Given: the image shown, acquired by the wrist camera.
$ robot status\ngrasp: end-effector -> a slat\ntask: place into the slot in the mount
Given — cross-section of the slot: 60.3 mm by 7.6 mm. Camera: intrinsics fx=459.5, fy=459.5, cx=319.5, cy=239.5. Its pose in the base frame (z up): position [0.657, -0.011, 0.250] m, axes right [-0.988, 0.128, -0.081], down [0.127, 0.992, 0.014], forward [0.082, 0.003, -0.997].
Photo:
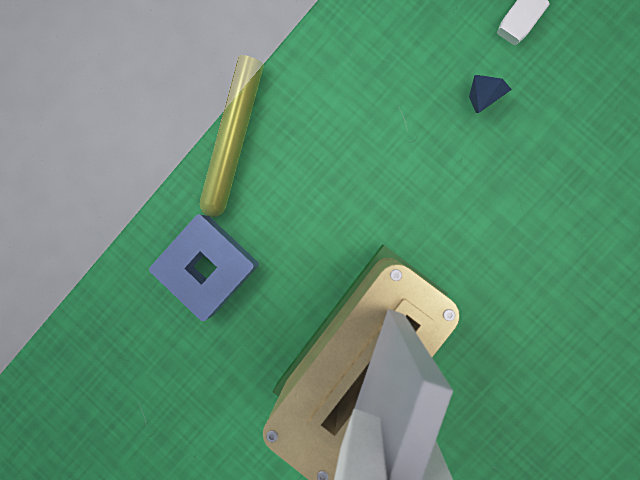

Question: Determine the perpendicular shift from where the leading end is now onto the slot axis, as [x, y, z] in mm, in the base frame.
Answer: [1.2, -0.8, 0.0]
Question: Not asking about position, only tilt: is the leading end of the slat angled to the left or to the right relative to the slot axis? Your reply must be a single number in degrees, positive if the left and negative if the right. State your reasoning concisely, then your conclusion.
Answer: Leading end at [373, 377]
50 mm back along its center line: [382, 429]
If it were straight, that would be at [378, 427]
The difference has a component of 2.8 px to the right
At about 3.2 px/mm, that's 2.8 / 3.2 = 0.9 mm
Its tail end leans asin(0.9 / 50) = 1° that way, so its leading end points to the left
So: 1
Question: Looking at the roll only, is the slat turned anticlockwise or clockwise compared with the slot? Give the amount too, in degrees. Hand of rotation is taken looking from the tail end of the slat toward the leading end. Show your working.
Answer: Across its leading end, its midline runs from [365, 374] to [381, 380]
Matched to the slot, that would run from [366, 372] to [379, 382]
So it's rolled about 19° anticlockwise
So: Anticlockwise, 19 deg
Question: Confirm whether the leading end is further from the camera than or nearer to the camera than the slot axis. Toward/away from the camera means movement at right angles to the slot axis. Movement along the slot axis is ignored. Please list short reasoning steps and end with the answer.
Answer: Leading end at [373, 377], slot at [370, 375]
Gap along the axis ≈ 0.4 mm
Pushed straight in, it lands at [373, 377]
Its miss has a component of 1.7 px further from the camera
Scale that way ≈ 2.36 px/mm
Offset = 1.7 / 2.36 = 0.7 mm
So: Further
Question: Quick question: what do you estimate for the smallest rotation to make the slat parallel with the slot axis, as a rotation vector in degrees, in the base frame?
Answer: [1, 1, 0]
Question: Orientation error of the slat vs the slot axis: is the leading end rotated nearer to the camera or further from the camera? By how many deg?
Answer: Nearer, 1 deg
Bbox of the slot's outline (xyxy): [320, 314, 421, 436]
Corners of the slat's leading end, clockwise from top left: [388, 308], [403, 313], [358, 445], [343, 440]
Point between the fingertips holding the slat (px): [387, 443]
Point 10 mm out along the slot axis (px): [371, 383]
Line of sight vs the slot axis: 17 deg
